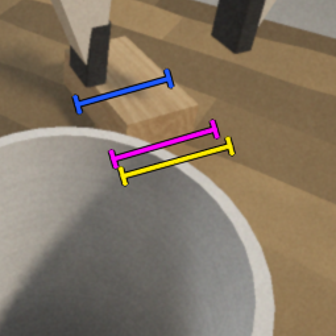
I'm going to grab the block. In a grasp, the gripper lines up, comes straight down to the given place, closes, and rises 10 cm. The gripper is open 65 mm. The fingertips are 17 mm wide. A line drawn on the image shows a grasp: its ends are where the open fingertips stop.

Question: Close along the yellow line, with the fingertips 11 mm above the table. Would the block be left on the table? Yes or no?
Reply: Yes
